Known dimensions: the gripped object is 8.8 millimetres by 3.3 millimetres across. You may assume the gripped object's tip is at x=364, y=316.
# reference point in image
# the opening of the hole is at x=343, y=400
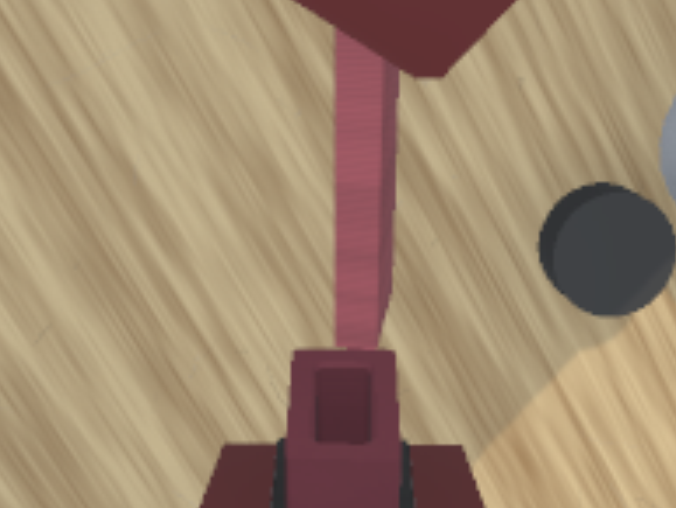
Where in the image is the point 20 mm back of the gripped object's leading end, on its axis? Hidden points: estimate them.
x=368, y=82

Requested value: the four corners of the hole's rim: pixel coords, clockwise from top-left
x=317, y=363, x=370, y=364, x=372, y=441, x=314, y=440

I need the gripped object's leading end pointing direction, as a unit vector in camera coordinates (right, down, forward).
[-0.01, 0.88, 0.48]

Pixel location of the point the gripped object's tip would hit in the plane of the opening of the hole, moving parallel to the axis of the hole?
x=362, y=395

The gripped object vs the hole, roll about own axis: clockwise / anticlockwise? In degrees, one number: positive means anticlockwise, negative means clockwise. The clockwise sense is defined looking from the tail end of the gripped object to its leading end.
-10

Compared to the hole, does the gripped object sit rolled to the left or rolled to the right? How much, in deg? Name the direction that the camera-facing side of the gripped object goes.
left, 10 deg
